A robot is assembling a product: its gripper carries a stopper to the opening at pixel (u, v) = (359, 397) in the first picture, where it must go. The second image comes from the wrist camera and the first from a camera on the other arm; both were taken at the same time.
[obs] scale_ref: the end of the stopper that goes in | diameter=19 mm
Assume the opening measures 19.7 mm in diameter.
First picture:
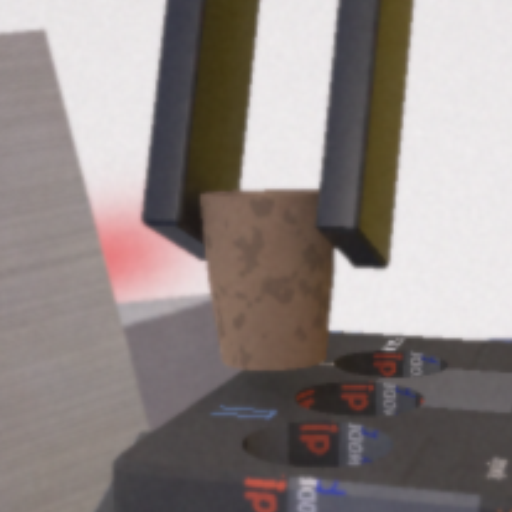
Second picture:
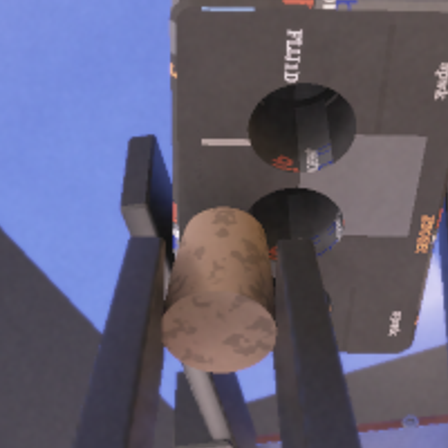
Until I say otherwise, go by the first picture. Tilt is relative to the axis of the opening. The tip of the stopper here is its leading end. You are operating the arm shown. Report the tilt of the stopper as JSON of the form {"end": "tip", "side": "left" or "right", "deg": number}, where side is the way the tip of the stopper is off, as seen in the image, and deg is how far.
{"end": "tip", "side": "right", "deg": 2}
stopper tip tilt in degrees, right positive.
2
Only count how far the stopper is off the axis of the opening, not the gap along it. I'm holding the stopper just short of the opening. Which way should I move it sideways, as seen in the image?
Right.
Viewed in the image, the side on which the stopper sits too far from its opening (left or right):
Left
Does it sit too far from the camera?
Yes.
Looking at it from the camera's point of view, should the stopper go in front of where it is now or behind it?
front
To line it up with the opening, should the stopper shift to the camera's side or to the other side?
the camera's side
